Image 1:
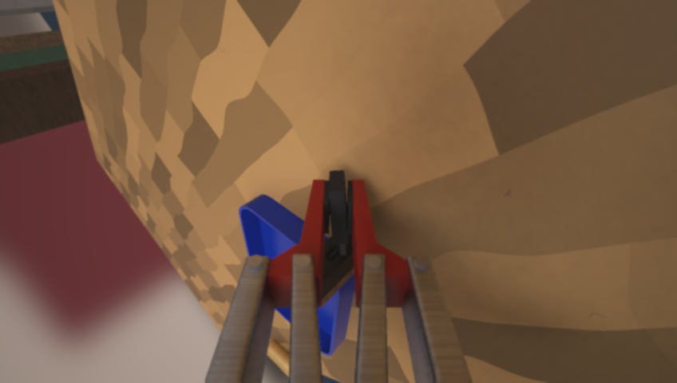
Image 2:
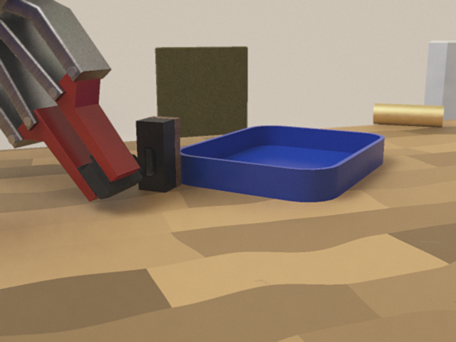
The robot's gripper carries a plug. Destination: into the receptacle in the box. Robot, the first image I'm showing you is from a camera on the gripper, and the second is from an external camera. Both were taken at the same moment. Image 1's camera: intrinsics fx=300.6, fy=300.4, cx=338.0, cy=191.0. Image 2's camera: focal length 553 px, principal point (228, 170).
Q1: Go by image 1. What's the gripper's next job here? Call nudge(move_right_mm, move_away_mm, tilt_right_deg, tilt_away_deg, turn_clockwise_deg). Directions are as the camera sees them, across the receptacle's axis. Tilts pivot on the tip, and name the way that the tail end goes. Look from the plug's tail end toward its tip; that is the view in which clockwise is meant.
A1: nudge(-2.9, 2.4, 2, -1, 40)
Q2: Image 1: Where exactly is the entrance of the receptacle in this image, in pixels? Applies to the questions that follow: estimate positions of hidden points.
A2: (335, 249)
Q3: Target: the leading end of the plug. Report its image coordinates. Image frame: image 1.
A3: (341, 244)
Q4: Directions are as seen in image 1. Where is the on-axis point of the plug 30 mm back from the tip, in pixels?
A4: (337, 197)
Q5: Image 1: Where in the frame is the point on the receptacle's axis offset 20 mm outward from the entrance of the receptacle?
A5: (334, 221)
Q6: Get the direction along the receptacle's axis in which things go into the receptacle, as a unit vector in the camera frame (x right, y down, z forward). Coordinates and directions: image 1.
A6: [0.03, 0.80, 0.60]
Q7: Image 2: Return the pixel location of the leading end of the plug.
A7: (137, 164)
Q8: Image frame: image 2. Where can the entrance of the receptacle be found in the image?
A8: (150, 162)
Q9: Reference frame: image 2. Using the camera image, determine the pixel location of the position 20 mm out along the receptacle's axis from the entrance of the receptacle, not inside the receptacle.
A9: (129, 170)
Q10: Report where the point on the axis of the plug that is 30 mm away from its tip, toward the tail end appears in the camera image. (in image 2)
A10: (105, 177)
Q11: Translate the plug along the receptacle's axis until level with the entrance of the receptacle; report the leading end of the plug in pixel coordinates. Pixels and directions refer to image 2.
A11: (144, 162)
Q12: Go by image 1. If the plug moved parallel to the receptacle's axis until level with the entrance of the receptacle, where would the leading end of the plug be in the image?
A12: (341, 253)
